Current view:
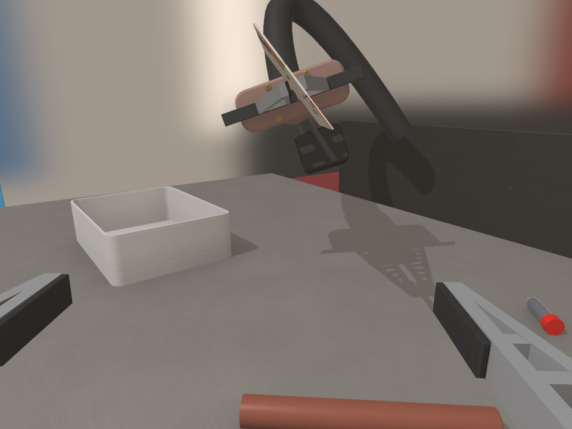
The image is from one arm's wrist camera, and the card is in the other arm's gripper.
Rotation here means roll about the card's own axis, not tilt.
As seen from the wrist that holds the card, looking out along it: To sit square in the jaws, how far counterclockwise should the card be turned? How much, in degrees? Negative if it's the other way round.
20

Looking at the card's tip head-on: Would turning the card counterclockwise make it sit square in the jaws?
no

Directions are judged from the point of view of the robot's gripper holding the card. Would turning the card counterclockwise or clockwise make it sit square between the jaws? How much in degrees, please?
counterclockwise, 20 deg

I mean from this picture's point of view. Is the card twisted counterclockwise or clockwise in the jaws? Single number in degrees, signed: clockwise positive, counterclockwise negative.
-20
